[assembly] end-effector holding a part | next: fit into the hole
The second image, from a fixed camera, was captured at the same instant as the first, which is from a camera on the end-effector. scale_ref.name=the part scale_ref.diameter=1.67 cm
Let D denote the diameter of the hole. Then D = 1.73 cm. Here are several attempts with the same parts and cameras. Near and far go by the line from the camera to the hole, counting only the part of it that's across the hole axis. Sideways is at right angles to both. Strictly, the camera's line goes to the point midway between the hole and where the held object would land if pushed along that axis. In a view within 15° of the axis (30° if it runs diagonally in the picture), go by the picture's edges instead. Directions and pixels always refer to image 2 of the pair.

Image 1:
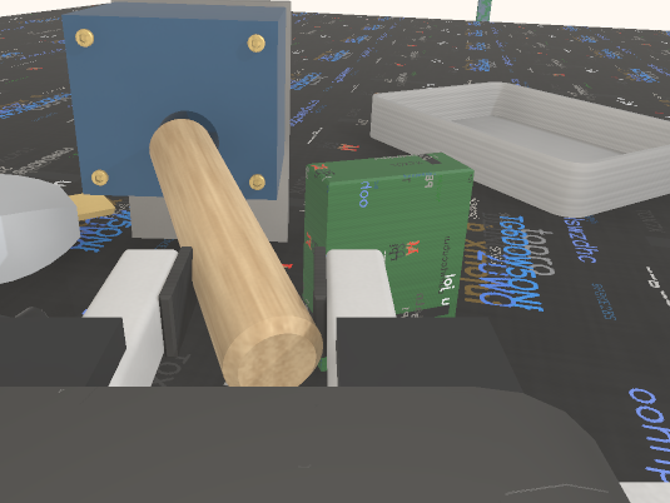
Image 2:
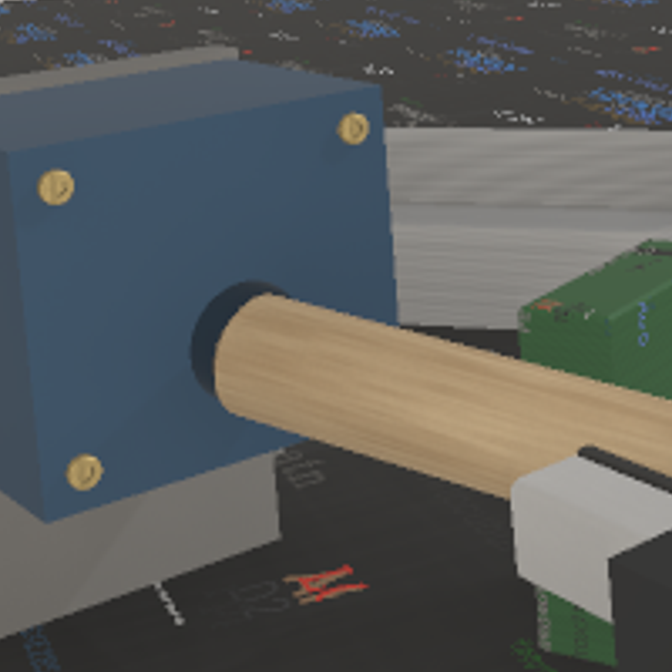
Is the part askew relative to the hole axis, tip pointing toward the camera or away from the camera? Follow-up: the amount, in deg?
21 degrees toward

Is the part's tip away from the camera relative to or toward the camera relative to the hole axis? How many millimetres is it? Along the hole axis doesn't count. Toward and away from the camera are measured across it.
1.1 mm toward

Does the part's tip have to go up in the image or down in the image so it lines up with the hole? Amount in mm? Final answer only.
1.3 mm up

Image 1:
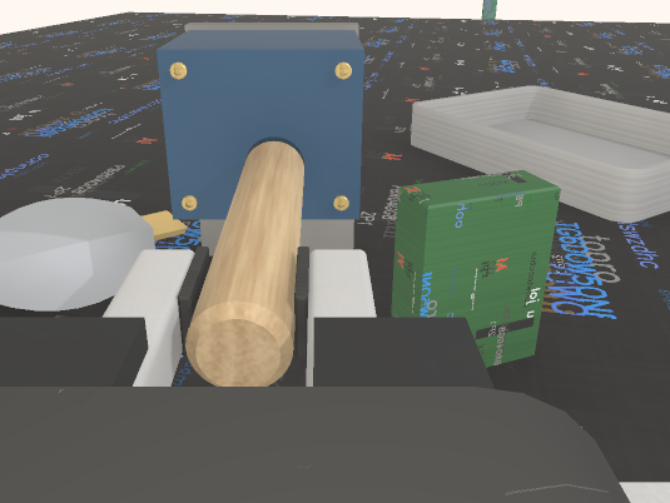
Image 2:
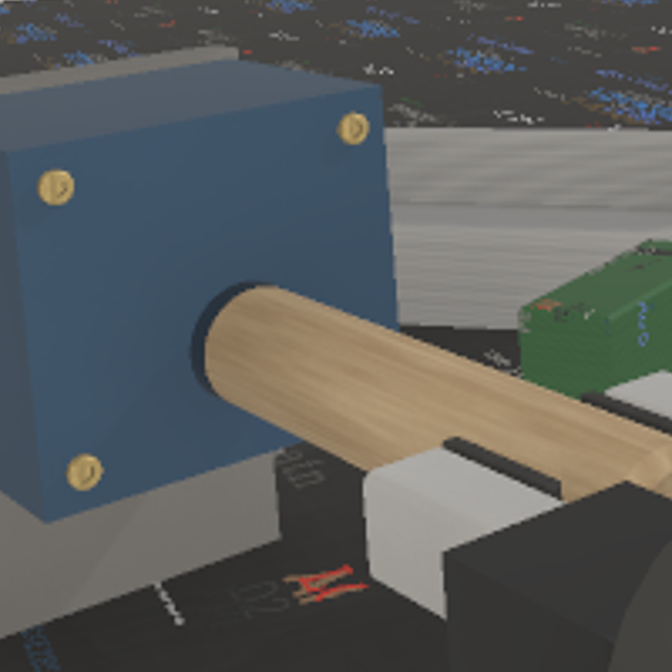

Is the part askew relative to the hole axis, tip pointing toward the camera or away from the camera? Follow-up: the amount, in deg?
0 degrees

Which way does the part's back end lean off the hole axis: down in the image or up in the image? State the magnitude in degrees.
0 degrees

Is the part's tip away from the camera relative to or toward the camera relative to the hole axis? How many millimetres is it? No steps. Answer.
0.1 mm away

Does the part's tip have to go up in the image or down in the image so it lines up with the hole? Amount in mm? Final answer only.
0.1 mm down

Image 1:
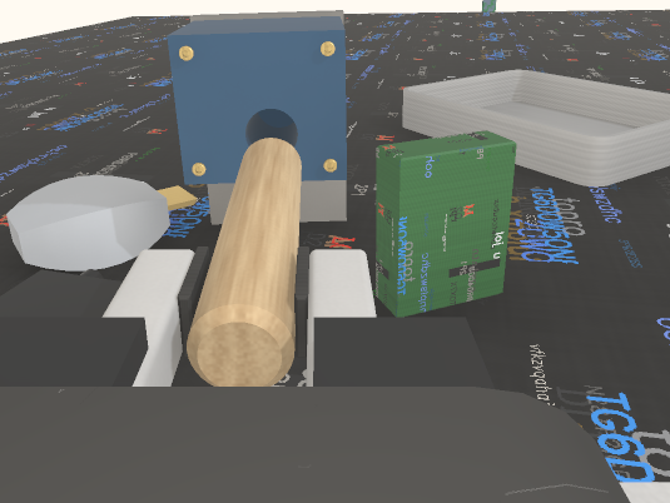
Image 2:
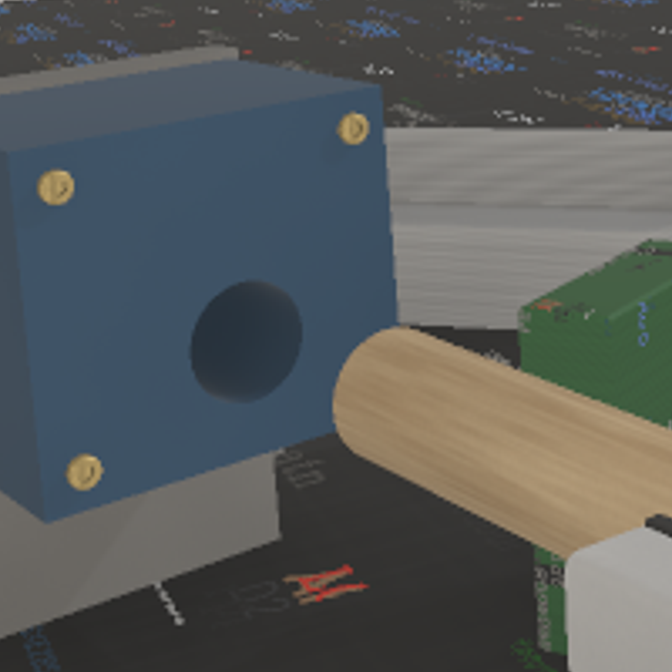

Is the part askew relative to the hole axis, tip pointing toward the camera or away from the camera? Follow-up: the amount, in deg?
1 degree toward

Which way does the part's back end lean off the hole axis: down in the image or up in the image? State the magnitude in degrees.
1 degree down

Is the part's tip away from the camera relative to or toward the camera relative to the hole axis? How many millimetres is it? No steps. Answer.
1.9 mm away

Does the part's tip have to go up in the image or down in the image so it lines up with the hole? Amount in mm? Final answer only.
1.2 mm down

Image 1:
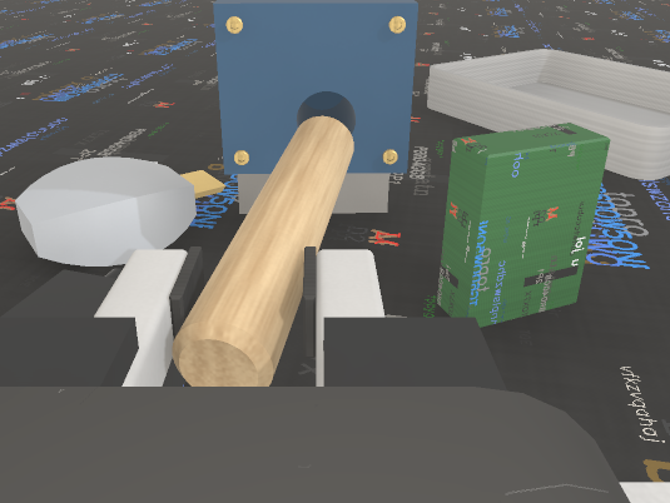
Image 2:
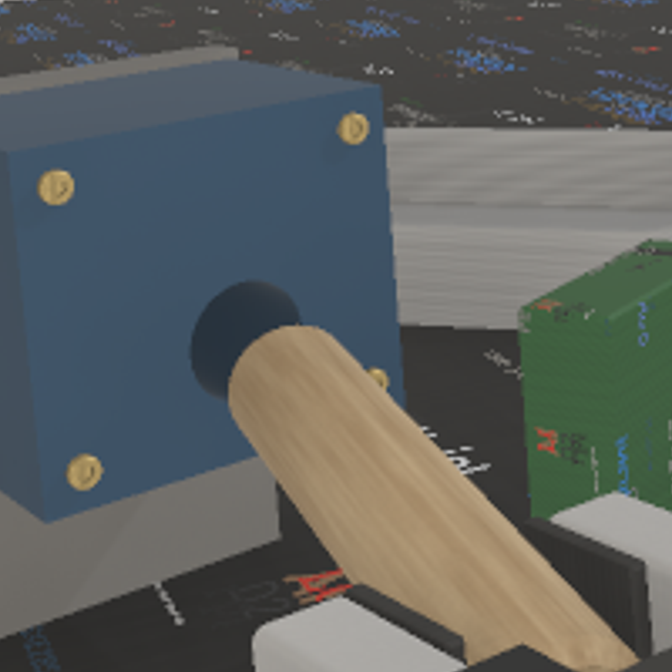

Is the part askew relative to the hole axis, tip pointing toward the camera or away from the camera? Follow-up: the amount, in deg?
7 degrees away

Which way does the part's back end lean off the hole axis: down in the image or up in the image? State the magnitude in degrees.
11 degrees down

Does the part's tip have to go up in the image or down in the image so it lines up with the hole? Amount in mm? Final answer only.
2.5 mm up

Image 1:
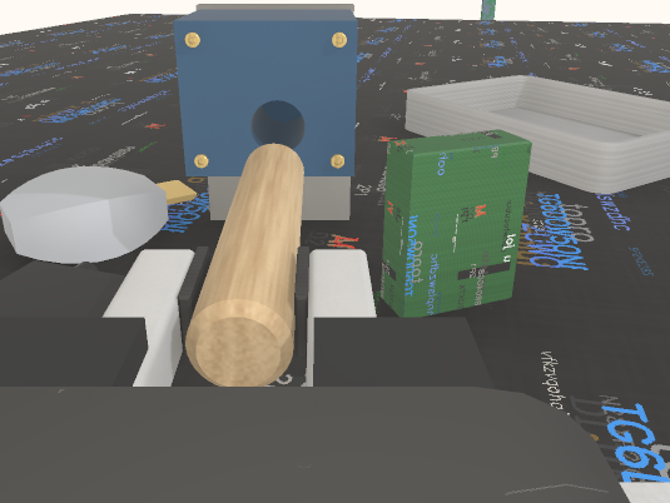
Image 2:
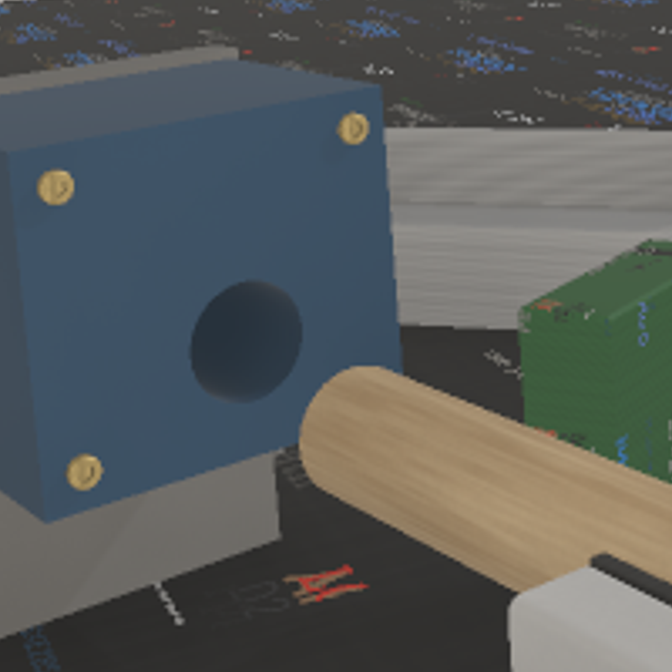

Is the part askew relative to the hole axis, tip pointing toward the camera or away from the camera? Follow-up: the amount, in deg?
0 degrees

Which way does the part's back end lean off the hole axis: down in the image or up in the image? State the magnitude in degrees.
0 degrees

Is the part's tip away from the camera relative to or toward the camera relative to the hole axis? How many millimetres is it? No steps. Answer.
3.8 mm away

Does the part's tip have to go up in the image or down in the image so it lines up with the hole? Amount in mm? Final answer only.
4.6 mm up

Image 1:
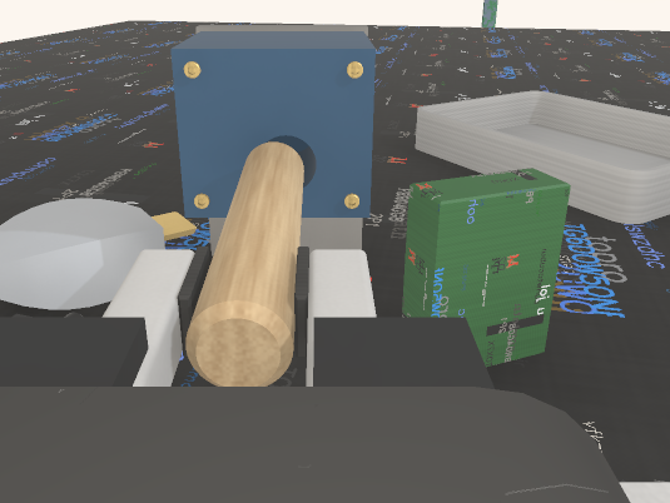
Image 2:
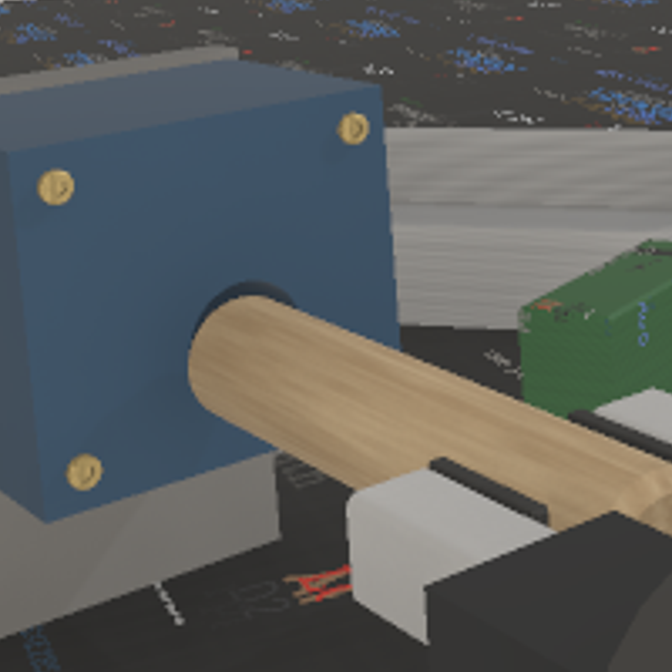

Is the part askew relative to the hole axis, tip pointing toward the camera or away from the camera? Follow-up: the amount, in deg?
0 degrees

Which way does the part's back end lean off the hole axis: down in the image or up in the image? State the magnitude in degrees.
1 degree down

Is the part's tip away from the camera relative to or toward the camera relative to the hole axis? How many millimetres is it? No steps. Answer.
2.5 mm toward

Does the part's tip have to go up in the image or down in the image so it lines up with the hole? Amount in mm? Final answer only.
1.9 mm up
